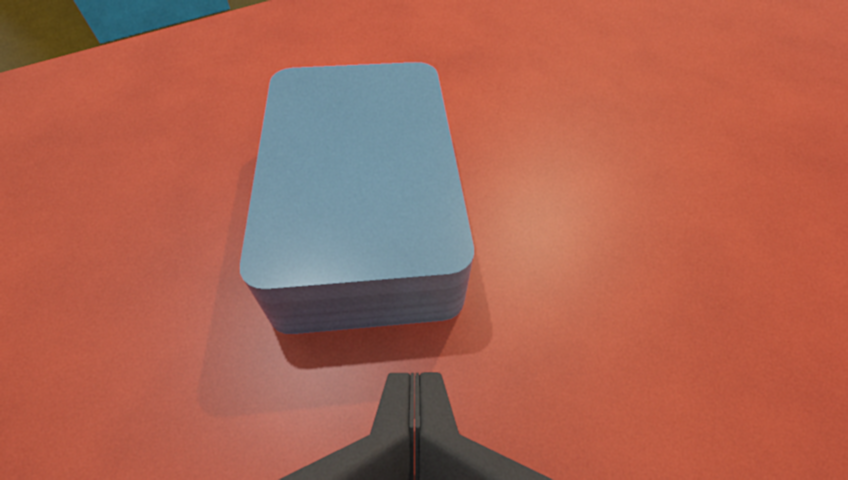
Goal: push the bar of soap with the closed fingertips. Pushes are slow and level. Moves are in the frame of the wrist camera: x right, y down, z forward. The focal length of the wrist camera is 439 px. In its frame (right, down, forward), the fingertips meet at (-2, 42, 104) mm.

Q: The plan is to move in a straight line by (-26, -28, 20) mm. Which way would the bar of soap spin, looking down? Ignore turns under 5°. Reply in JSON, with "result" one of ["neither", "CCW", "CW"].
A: {"result": "CW"}

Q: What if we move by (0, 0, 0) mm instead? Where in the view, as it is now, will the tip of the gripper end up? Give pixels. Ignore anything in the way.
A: (413, 418)

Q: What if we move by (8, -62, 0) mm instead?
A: (447, 157)
